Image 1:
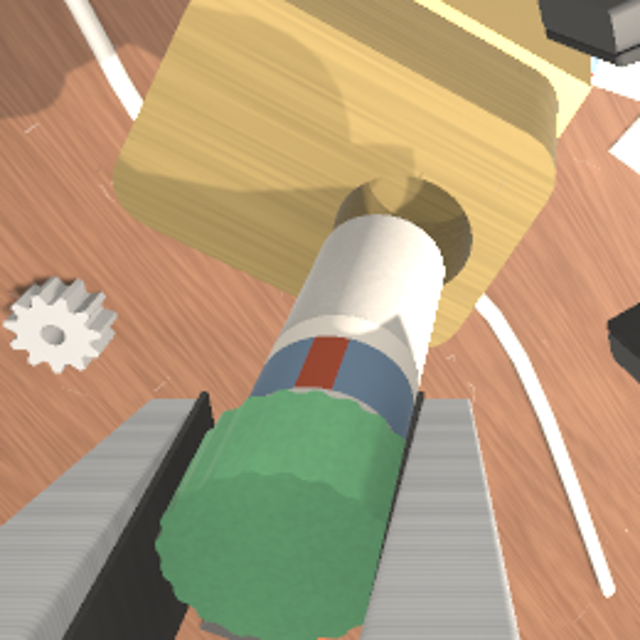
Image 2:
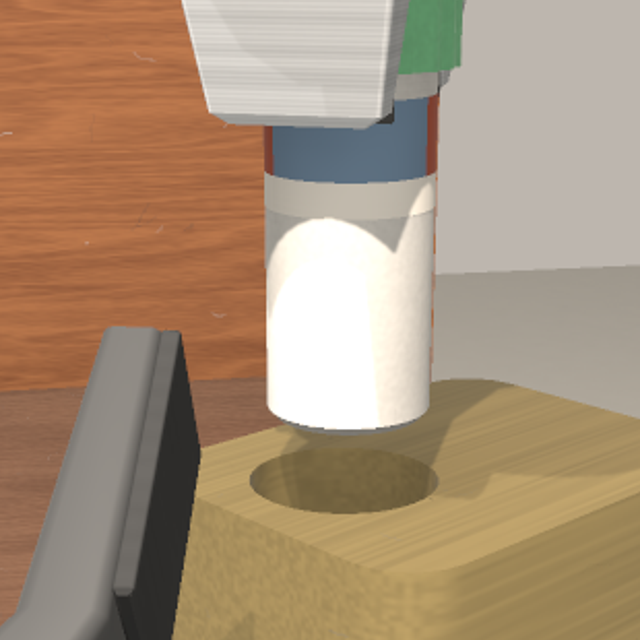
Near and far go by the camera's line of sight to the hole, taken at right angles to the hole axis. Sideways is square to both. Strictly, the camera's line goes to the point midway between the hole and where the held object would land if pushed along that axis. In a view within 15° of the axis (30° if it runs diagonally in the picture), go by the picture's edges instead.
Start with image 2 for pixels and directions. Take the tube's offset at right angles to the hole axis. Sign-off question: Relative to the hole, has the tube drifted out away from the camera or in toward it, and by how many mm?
Out away from the camera, 1 mm
